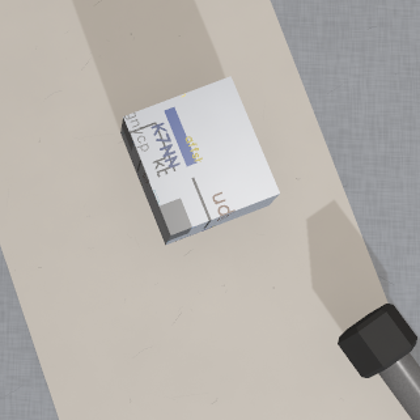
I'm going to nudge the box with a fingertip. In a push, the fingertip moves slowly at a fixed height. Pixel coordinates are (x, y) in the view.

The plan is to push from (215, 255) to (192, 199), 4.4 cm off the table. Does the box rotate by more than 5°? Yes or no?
Yes
